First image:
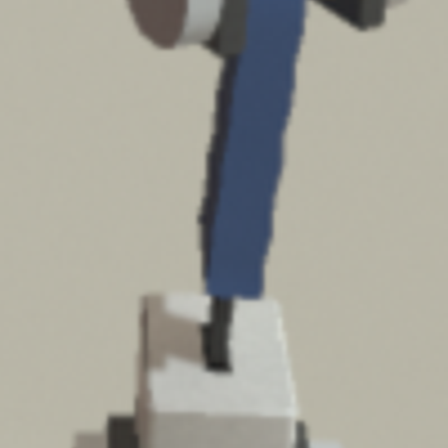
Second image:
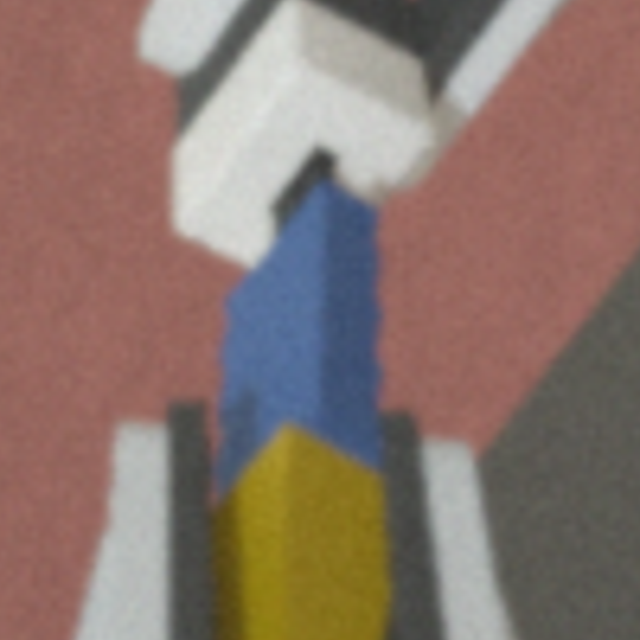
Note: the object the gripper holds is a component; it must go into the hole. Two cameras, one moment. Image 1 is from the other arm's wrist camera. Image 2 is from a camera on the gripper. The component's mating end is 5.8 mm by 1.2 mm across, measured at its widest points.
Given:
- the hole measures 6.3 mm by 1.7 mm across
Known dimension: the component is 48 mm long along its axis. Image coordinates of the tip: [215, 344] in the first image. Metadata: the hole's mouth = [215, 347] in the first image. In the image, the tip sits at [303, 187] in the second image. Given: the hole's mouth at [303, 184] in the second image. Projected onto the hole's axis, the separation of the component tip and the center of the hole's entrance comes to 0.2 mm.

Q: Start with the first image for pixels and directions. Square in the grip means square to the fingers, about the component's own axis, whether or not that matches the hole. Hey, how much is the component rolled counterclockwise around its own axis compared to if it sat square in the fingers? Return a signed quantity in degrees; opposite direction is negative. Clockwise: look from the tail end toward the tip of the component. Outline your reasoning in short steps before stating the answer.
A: Across its tip, its midline runs from [209, 344] to [222, 345]
Square in the fingers, that would run from [210, 346] to [221, 343]
So it's rolled about 29° clockwise
=> -29
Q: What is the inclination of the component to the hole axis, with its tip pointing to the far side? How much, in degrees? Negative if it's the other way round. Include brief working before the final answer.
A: If it were straight, the component would be seen about 56° from end-on
It's seen about 58° from end-on
Its tail end leans 58 - 56 = 2° to the far side, so its tip points to the near side
=> -2
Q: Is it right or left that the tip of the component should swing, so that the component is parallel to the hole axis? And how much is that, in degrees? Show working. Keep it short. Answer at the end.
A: Tip at [215, 344]
20 mm back along its center line: [249, 116]
If it were straight, that would be at [233, 117]
The difference has a component of 16.0 px right
At about 13.43 px/mm, that's 16.0 / 13.43 = 1.2 mm
Its tail end leans asin(1.2 / 20) = 3° that way, so its tip points left
=> right, 3°
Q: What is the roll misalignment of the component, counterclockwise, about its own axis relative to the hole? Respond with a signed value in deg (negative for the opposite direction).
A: -1
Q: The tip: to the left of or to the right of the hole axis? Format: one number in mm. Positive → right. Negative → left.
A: 0.0
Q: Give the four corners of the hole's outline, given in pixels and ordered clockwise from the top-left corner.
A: [202, 325], [223, 325], [229, 371], [207, 370]
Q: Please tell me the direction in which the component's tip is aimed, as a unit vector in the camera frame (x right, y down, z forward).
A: [-0.10, 0.94, 0.33]
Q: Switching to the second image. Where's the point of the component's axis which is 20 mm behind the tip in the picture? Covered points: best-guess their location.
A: [298, 376]
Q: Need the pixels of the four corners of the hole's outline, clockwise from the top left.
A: [318, 146], [339, 157], [289, 222], [268, 211]
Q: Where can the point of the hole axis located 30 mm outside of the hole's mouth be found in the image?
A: [329, 491]
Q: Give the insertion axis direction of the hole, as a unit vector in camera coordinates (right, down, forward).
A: [0.01, -0.41, 0.91]
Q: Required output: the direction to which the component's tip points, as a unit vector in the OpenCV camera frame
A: [0.08, -0.40, 0.91]
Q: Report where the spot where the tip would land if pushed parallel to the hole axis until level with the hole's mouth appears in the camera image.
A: [303, 184]
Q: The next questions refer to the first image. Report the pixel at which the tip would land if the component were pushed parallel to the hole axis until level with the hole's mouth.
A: [215, 347]
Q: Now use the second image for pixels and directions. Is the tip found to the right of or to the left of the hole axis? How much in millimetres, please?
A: 0.0 mm
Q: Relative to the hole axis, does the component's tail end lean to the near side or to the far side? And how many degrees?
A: near side, 1°
